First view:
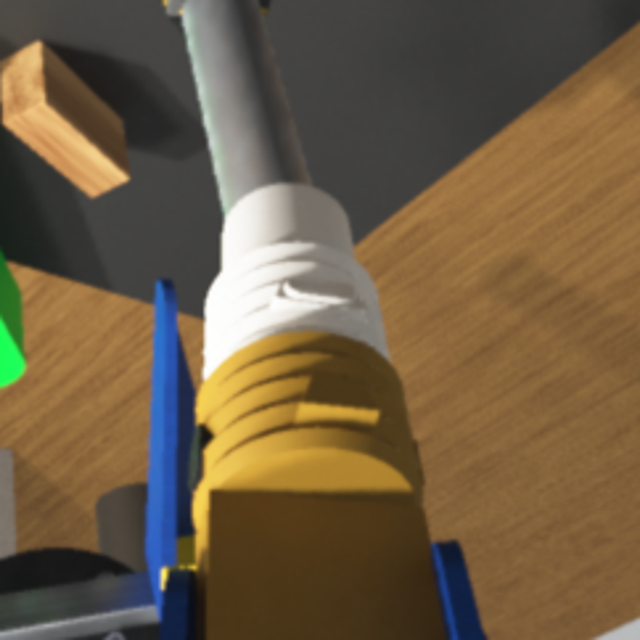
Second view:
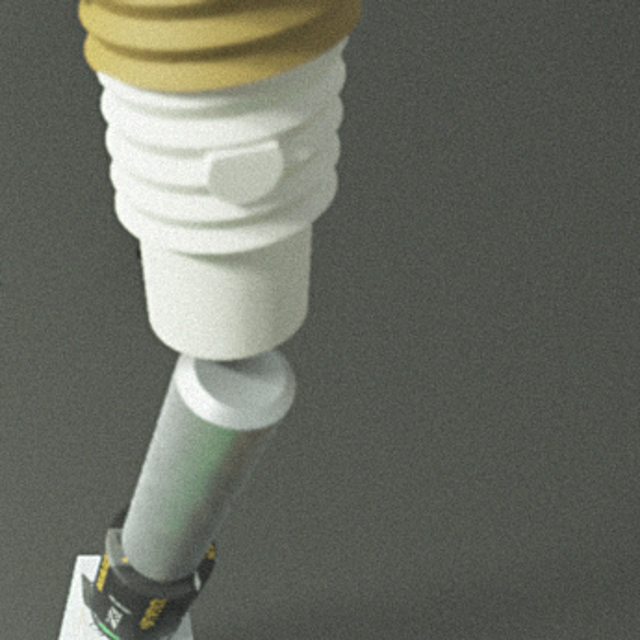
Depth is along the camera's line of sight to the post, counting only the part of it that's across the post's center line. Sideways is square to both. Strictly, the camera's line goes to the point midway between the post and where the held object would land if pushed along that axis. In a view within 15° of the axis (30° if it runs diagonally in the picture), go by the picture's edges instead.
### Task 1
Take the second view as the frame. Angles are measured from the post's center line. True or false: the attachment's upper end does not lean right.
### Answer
true
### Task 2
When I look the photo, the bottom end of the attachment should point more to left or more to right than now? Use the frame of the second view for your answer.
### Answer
left
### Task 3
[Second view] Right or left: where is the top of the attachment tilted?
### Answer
left
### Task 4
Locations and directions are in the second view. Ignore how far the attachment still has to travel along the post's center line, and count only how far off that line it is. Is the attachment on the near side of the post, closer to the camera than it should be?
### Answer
No
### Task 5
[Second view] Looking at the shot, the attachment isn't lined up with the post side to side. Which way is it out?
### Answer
Left
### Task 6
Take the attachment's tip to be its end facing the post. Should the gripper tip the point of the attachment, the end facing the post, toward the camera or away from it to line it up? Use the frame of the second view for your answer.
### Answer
Away from it
